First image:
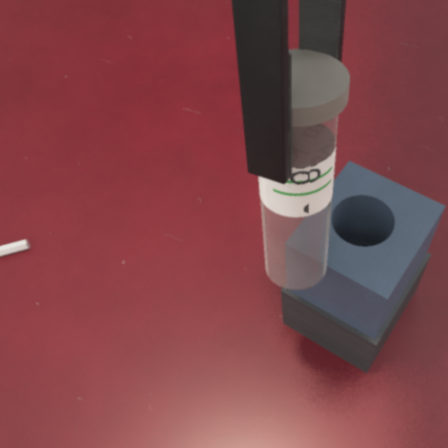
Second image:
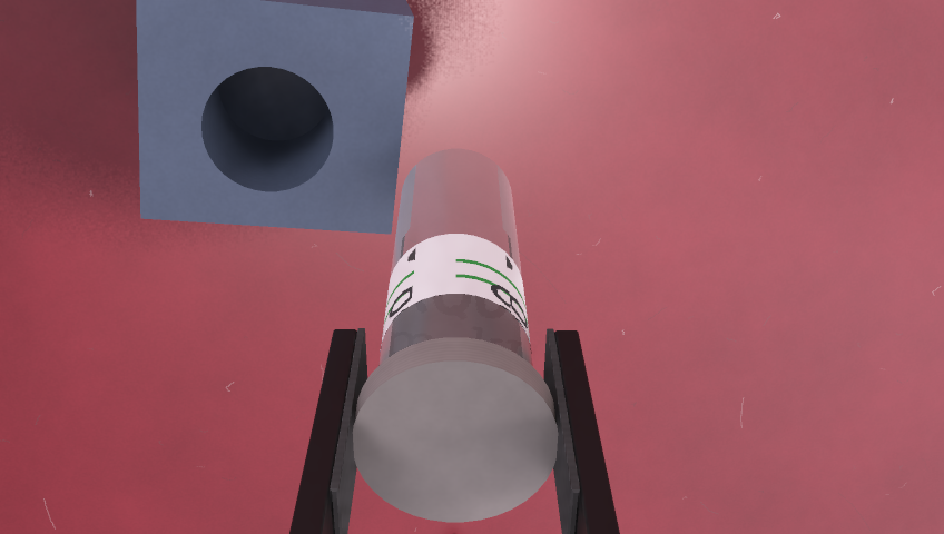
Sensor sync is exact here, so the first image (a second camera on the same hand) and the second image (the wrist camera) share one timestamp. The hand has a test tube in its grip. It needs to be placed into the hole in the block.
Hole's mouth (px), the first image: (363, 220)
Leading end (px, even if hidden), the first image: (296, 267)
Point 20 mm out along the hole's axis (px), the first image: (368, 187)
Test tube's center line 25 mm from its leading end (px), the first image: (296, 217)
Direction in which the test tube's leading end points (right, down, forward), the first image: [0.00, 0.63, 0.78]
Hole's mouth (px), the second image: (268, 131)
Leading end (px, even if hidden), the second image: (456, 198)
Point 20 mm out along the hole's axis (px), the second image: (262, 166)
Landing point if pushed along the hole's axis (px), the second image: (450, 182)
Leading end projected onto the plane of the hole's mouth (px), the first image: (296, 279)
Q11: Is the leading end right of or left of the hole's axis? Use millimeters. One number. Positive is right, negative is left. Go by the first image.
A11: -23.1
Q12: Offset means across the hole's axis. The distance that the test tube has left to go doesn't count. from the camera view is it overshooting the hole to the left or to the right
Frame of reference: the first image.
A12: to the left
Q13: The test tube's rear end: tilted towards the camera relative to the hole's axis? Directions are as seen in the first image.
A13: No
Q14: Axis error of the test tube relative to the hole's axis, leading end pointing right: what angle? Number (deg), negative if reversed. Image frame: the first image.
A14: 1
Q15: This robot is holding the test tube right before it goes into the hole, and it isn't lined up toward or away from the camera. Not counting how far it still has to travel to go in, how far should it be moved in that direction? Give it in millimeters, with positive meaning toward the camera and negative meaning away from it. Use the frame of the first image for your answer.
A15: -29.4 mm
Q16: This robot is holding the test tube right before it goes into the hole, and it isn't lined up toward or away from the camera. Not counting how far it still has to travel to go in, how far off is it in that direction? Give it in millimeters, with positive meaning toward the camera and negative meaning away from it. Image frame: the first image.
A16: +29.4 mm
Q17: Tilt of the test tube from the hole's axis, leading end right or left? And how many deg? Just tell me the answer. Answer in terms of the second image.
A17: 8 degrees right
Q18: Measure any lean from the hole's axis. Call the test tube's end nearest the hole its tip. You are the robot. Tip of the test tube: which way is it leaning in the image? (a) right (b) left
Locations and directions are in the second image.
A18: a
